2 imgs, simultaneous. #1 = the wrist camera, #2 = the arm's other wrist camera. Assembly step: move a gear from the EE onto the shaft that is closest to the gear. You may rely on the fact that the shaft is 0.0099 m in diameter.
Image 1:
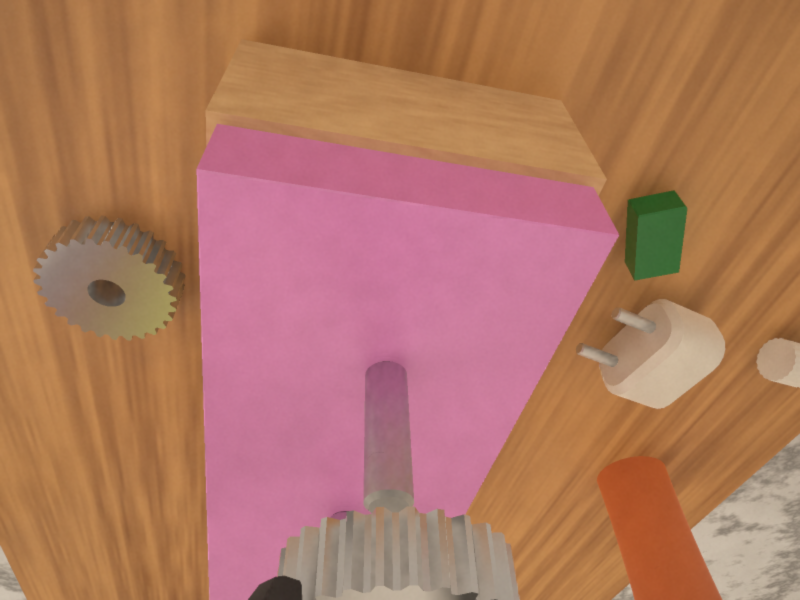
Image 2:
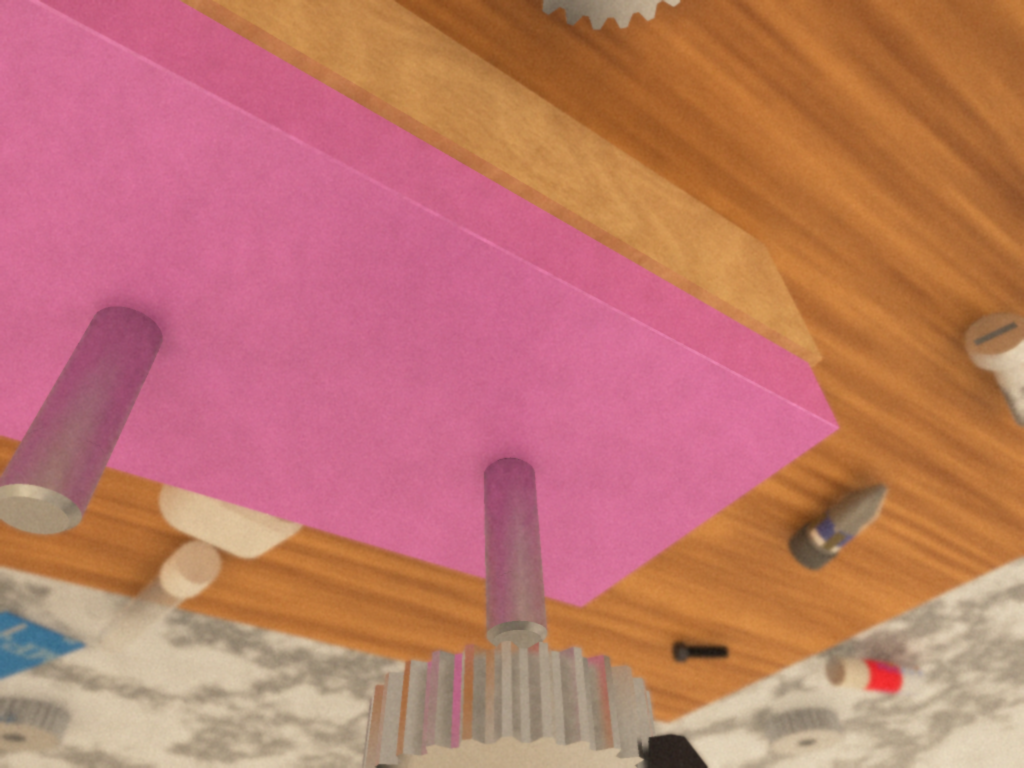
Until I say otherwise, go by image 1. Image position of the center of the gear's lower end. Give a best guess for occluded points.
(396, 561)

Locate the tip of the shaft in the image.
(388, 507)

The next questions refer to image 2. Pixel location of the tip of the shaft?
(517, 641)

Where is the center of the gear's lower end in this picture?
(510, 706)

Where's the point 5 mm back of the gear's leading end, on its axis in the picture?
(510, 741)

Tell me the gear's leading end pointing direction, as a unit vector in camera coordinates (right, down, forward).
[-0.02, -0.69, 0.72]

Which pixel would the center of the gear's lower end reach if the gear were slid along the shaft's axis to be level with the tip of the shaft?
(507, 643)

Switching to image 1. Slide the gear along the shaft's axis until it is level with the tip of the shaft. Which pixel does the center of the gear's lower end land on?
(394, 510)

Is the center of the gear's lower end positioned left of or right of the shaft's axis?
right

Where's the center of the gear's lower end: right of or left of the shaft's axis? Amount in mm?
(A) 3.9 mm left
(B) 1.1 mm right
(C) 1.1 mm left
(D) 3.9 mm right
B

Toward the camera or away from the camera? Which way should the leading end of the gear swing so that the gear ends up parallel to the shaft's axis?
away

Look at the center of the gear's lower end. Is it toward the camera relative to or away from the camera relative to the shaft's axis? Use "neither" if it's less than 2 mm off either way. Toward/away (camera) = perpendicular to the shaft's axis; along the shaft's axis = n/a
neither

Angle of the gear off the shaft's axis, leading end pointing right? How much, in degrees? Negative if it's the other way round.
1

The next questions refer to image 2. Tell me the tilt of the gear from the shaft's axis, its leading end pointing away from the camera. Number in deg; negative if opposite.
1

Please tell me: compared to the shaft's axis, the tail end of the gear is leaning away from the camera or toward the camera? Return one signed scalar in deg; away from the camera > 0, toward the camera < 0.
-1

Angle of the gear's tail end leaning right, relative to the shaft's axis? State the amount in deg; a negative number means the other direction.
-1

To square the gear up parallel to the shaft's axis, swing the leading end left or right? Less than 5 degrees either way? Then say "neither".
neither
